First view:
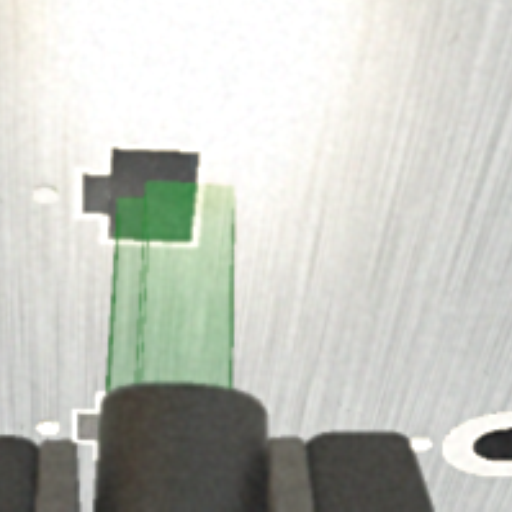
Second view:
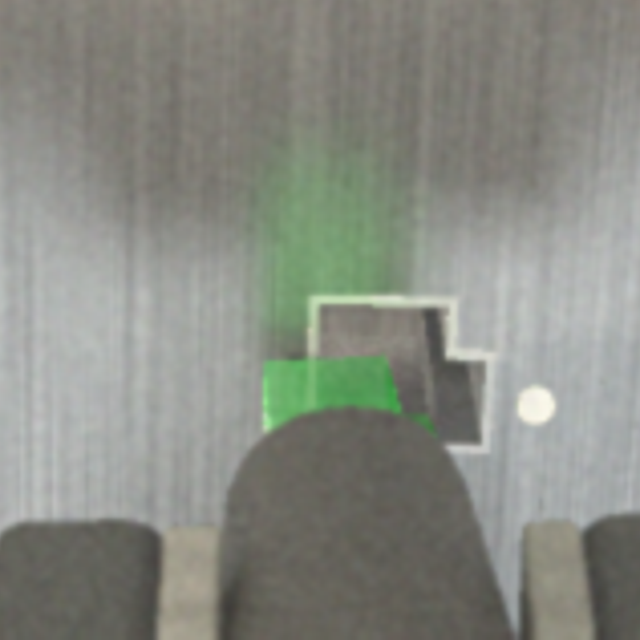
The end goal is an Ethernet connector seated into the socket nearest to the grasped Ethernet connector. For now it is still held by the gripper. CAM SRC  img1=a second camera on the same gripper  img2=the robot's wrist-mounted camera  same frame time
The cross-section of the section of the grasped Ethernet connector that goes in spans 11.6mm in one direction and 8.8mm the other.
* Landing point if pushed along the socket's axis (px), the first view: [189, 181]
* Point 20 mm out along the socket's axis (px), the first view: [149, 436]
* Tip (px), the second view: [327, 464]
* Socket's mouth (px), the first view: [152, 196]
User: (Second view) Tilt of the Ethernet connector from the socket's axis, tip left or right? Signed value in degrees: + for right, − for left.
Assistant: -3
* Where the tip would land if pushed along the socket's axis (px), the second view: [326, 432]
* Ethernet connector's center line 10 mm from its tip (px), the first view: [186, 341]
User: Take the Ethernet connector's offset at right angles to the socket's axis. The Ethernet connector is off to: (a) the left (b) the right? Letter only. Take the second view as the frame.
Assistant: a
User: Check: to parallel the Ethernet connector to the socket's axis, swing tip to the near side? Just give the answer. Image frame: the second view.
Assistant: Yes
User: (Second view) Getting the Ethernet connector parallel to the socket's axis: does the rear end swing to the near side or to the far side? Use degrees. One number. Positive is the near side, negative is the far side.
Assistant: -15
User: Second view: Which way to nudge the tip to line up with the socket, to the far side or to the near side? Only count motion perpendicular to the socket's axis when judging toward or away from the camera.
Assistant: Near side
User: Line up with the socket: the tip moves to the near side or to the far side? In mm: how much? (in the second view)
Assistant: 1.8 mm to the near side
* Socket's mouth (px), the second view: [379, 400]
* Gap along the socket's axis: 2.7 mm
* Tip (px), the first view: [190, 210]
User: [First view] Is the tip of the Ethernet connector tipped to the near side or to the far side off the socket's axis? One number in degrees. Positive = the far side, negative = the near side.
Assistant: -15
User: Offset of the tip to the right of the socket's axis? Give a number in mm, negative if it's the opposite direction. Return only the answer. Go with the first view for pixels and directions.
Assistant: 2.9
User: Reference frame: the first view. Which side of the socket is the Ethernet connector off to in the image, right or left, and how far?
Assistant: Right, 2.9 mm
